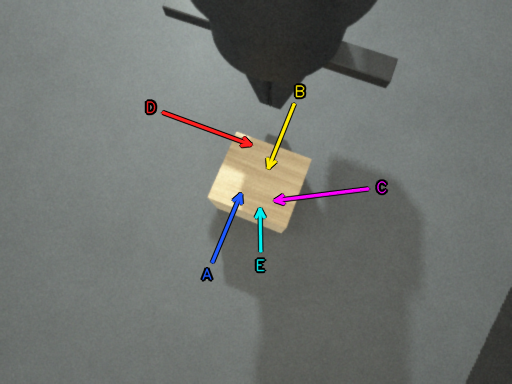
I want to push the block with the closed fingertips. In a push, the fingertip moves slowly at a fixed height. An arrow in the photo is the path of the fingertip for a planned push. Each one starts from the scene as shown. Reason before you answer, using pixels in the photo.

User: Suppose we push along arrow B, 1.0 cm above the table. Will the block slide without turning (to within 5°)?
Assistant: Center of mass: (260, 185)
Path: (294, 104) to (268, 167)
The line of the push goes through the center of mass.
That leaves almost no lever to turn it.
Answer: Yes.

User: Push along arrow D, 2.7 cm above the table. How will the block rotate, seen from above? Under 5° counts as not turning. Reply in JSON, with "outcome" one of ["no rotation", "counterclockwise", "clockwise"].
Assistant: Center of mass: (260, 185)
Path: (163, 112) to (250, 144)
Looking along the push, its line passes 1.9 cm left of the center of mass.
Pushing on the left turns it clockwise.
Answer: {"outcome": "clockwise"}
